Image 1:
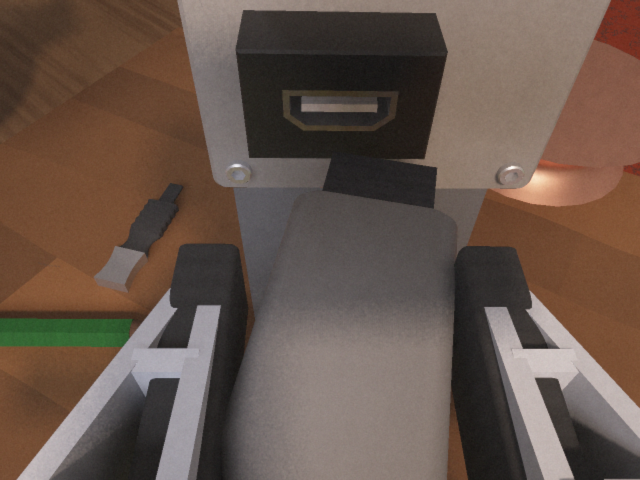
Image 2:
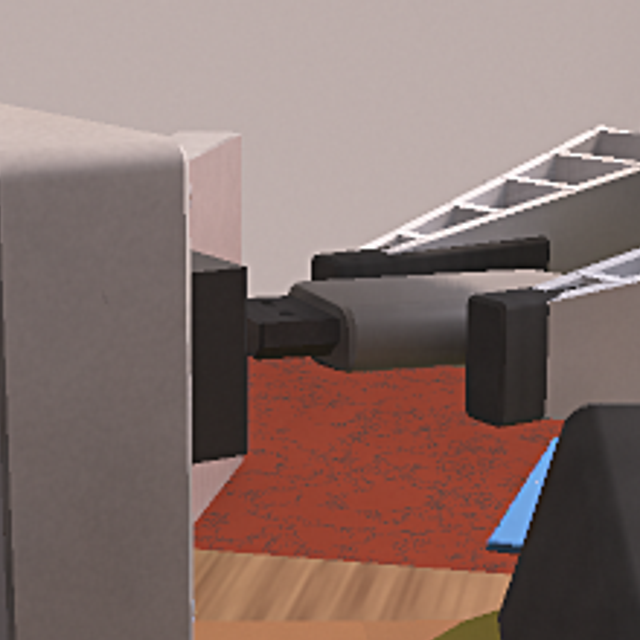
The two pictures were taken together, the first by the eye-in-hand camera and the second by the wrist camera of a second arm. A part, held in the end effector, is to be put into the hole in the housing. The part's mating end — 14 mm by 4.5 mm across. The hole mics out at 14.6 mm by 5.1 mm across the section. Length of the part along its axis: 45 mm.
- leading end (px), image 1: [383, 170]
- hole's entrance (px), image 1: [339, 111]
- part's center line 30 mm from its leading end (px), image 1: [346, 371]
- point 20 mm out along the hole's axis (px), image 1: [344, 210]
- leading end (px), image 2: [239, 330]
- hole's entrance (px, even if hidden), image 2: [180, 333]
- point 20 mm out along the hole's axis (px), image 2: [341, 312]
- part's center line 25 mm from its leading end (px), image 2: [448, 318]
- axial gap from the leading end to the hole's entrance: 10.5 mm
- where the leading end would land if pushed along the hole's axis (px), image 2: [154, 342]
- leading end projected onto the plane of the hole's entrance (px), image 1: [377, 123]

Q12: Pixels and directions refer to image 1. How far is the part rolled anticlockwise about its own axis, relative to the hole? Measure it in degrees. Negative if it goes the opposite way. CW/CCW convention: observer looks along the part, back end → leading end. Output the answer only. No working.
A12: -0.7

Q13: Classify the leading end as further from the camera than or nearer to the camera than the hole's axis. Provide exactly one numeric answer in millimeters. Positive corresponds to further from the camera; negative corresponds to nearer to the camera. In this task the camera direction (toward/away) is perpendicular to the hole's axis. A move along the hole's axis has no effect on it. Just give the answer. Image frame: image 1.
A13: 2.8

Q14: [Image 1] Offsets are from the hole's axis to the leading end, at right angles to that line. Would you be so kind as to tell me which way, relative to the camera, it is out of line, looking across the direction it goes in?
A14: Away from the camera

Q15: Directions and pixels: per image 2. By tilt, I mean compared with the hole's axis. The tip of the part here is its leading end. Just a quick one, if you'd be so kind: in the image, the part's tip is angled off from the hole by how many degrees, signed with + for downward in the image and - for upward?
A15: -3.9°

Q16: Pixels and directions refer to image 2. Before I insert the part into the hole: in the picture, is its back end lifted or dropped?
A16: Dropped
